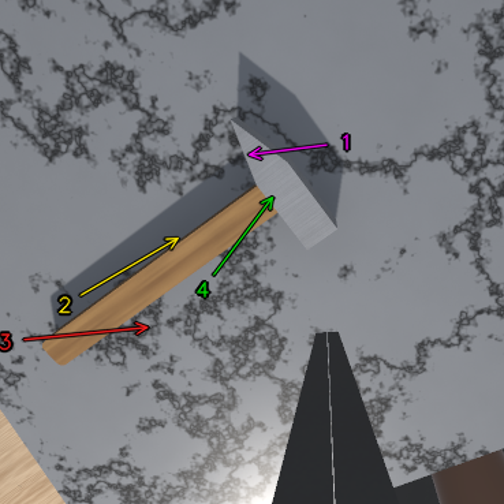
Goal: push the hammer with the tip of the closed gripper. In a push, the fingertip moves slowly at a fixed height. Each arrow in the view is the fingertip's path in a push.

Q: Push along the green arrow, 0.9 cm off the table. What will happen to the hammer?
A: It slides, and turns clockwise by about 30° (seen from above).
